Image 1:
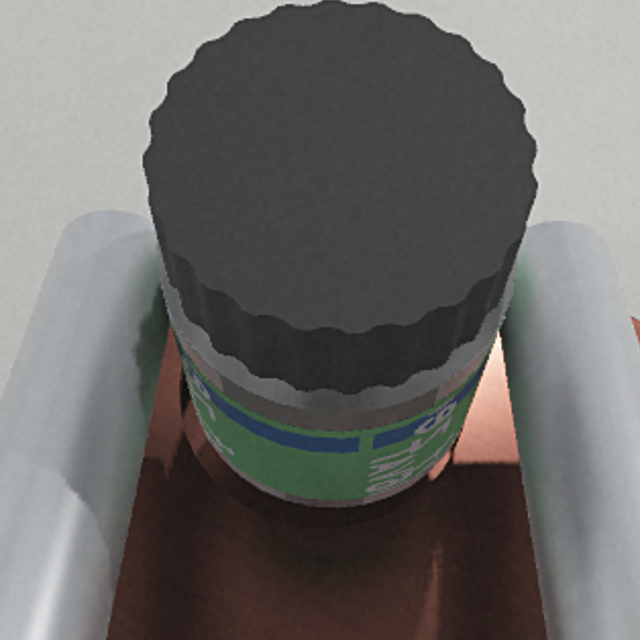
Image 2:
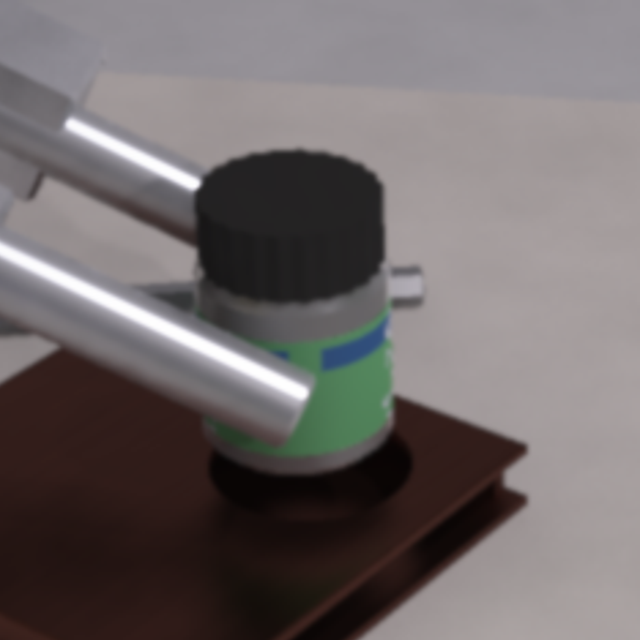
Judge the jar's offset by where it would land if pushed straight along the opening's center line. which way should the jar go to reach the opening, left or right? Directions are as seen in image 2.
right
